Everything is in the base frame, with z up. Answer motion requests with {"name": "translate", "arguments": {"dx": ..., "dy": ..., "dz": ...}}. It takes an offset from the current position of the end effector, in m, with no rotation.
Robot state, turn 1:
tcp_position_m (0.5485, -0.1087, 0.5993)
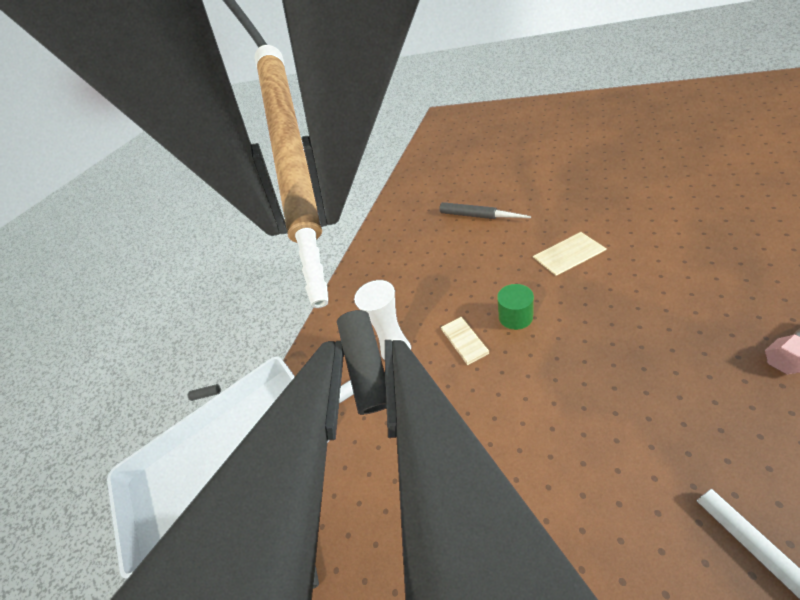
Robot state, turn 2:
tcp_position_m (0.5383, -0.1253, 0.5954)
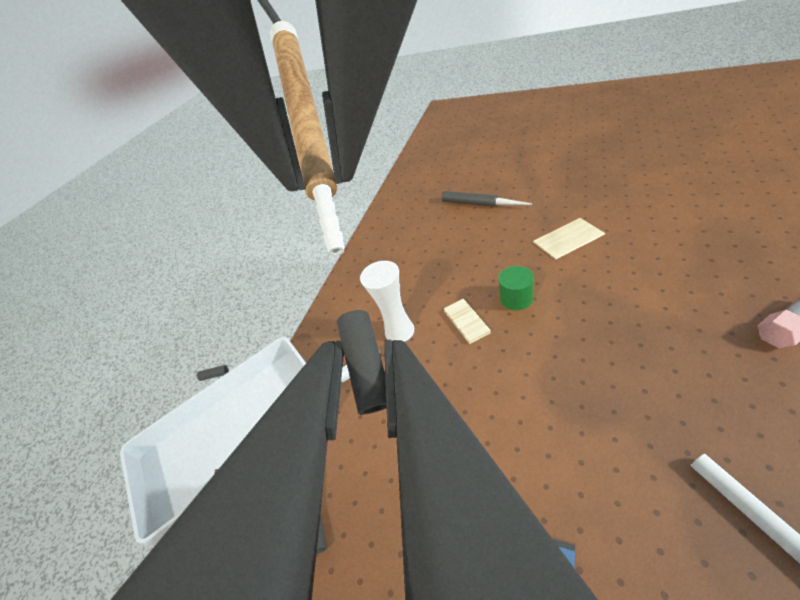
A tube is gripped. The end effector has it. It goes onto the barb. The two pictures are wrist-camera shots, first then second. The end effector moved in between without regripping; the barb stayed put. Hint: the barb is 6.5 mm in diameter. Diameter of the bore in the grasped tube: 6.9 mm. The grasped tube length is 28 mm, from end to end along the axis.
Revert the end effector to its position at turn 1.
{"name": "translate", "arguments": {"dx": 0.0102, "dy": 0.0166, "dz": 0.0039}}
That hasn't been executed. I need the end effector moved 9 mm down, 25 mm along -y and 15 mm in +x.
{"name": "translate", "arguments": {"dx": 0.0150, "dy": -0.0250, "dz": -0.0090}}
